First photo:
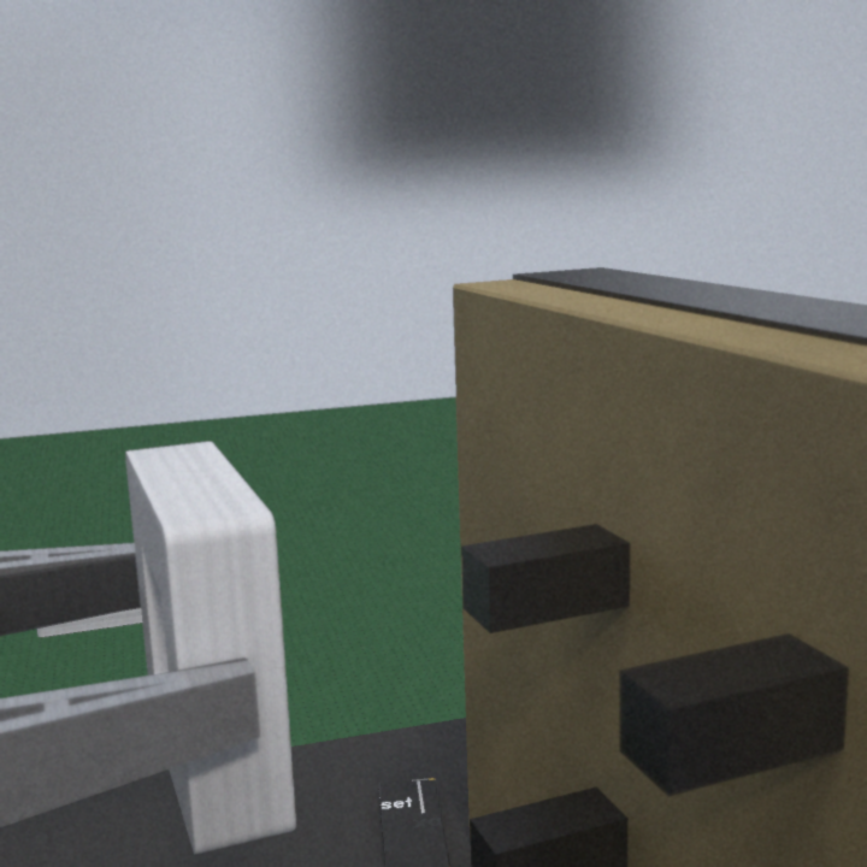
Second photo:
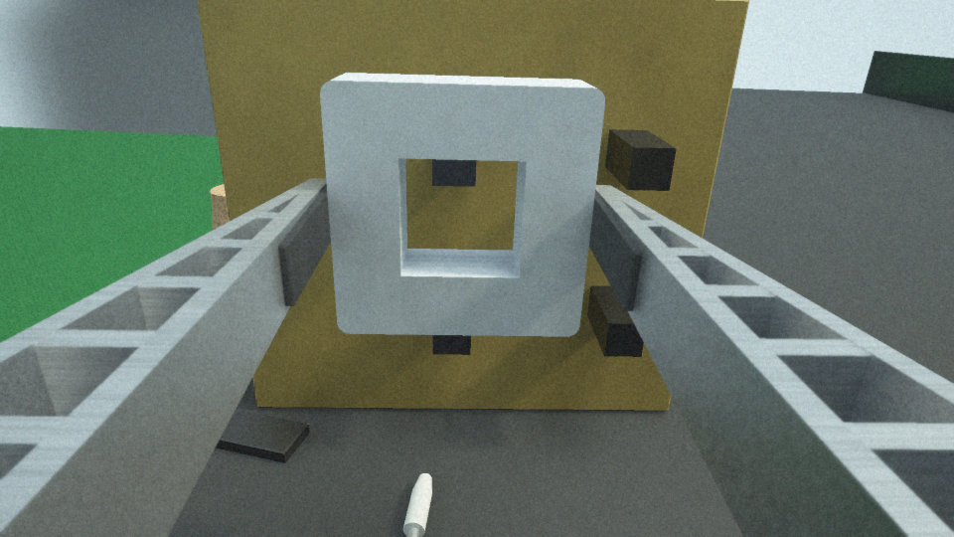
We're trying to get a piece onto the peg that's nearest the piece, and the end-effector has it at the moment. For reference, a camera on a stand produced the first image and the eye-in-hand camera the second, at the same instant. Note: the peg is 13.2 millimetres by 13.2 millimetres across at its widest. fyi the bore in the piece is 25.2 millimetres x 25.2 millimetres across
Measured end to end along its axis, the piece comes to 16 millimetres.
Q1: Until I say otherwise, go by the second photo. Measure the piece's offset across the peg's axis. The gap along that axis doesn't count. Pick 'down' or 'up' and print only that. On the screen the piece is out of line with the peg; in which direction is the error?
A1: up

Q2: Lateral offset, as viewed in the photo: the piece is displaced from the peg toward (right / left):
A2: Right
